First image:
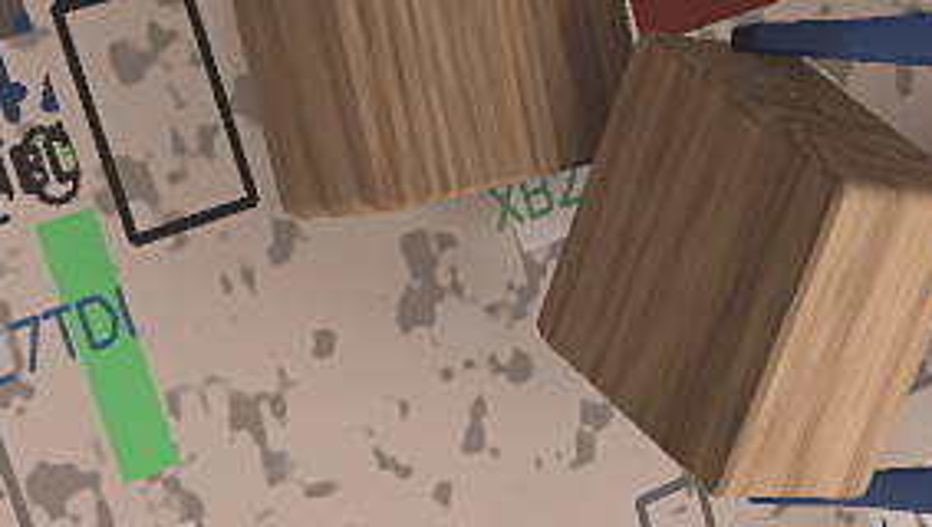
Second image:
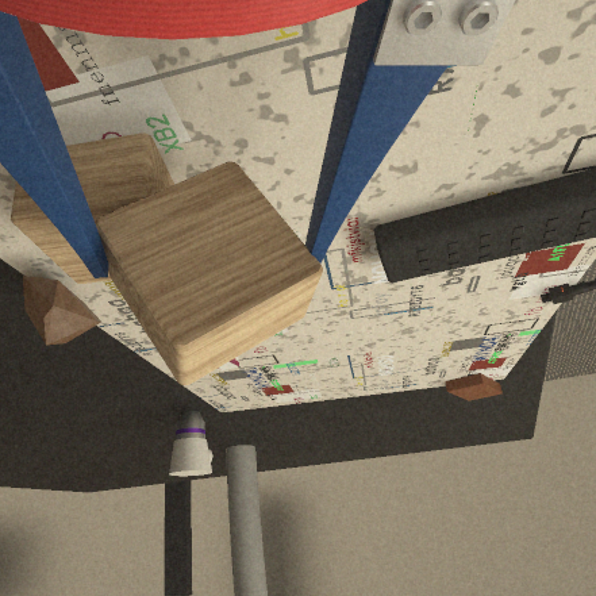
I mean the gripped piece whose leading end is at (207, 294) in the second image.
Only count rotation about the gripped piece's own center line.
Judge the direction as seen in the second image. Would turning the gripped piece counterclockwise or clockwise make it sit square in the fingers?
Clockwise
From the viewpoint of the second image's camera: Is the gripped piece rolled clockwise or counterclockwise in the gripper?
Counterclockwise
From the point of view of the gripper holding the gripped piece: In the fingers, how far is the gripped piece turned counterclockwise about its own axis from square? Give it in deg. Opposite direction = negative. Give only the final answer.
31
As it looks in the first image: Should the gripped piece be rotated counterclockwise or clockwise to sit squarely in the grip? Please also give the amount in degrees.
Counterclockwise, 31°
